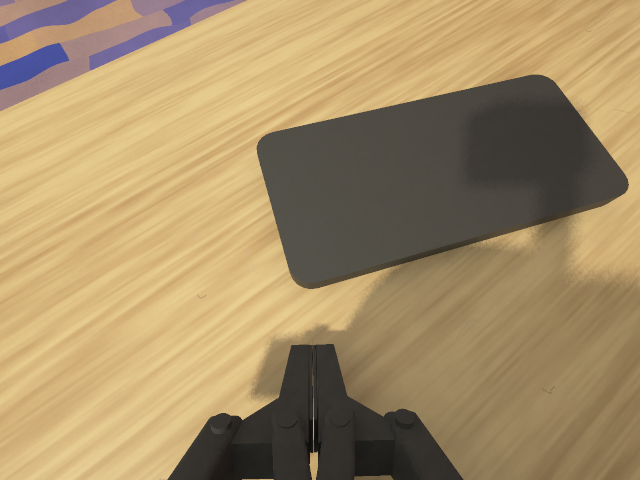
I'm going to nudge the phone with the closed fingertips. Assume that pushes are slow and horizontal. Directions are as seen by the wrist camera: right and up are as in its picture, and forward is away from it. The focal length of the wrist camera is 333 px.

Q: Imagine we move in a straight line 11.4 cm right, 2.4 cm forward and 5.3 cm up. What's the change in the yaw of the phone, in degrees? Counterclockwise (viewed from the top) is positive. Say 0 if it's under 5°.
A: 0
